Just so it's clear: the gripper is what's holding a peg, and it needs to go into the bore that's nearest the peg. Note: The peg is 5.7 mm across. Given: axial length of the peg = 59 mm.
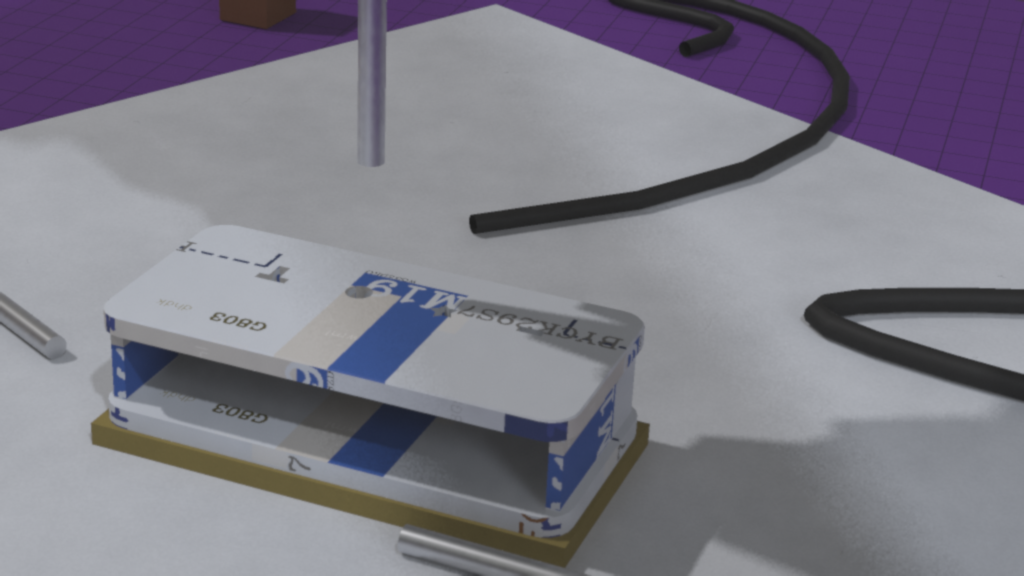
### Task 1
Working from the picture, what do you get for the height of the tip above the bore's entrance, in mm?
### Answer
29.7 mm

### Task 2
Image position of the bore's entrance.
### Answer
x=359, y=292

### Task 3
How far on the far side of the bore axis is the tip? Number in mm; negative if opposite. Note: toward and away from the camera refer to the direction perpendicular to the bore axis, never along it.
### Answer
+1.4

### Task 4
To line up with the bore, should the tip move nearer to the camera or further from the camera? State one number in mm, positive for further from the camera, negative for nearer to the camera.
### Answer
-1.4

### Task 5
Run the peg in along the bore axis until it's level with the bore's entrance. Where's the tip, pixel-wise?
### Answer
x=369, y=289

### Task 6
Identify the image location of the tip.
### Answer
x=371, y=161

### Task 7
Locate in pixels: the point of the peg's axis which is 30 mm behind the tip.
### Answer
x=372, y=23

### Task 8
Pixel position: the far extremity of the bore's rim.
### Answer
x=359, y=285

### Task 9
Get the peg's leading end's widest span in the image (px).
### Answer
27 px

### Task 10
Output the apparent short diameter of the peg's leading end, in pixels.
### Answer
11 px

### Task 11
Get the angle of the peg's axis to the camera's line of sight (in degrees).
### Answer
67°
